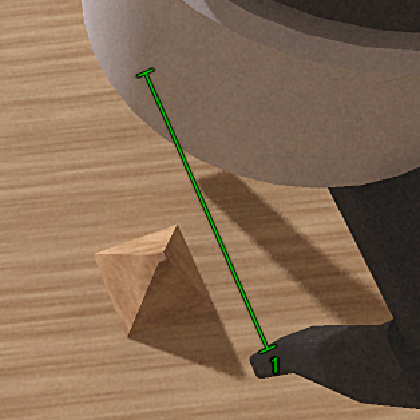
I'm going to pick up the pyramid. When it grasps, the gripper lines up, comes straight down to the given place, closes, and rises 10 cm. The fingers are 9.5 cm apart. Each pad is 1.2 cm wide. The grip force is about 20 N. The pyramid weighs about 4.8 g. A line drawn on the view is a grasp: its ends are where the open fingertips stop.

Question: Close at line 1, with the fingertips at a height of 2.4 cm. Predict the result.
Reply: The fingers miss it, and close on air.
